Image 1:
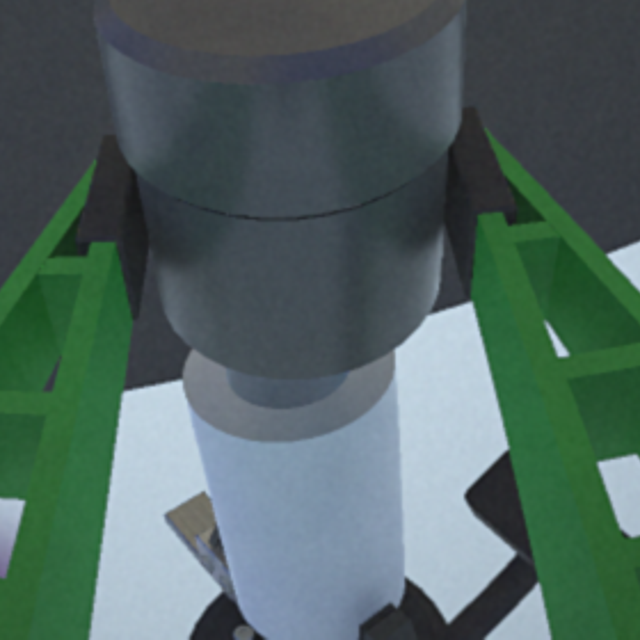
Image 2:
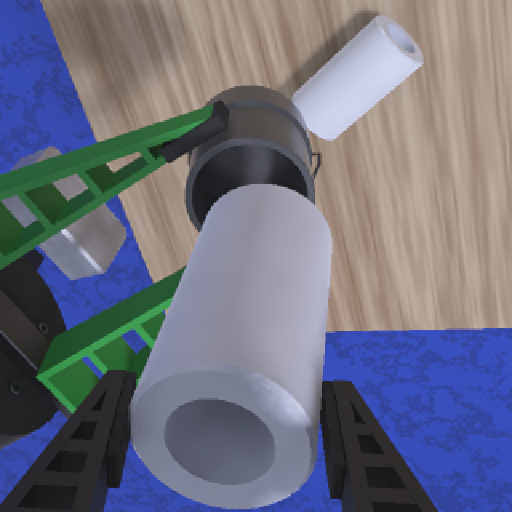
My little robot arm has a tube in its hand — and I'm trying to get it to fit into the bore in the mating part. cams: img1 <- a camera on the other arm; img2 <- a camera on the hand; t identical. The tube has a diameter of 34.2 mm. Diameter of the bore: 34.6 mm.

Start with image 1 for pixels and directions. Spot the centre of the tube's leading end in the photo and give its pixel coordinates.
(288, 365)

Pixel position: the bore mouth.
(299, 273)

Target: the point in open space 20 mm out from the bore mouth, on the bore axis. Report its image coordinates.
(304, 363)

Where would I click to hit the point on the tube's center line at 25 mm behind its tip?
(303, 465)

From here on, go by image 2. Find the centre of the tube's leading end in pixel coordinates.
(266, 241)

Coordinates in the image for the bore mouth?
(249, 198)

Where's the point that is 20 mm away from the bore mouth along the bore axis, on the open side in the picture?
(249, 232)

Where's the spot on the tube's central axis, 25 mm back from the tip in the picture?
(252, 300)

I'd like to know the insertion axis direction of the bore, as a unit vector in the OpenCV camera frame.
[0.03, -0.36, 0.93]

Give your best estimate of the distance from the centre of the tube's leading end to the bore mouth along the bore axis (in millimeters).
24.4 mm

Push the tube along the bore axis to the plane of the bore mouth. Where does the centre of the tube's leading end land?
(264, 199)

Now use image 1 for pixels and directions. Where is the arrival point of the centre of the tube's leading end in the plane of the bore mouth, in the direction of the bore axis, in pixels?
(279, 258)

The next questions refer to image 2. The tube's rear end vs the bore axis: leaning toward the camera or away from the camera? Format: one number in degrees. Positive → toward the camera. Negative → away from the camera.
-2

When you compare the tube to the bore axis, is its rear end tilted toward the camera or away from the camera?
away

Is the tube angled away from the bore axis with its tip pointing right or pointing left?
right

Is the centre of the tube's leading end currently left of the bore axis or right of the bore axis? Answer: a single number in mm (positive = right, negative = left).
4.4

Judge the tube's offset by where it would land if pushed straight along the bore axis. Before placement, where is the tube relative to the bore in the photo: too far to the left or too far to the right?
It's too far to the right.
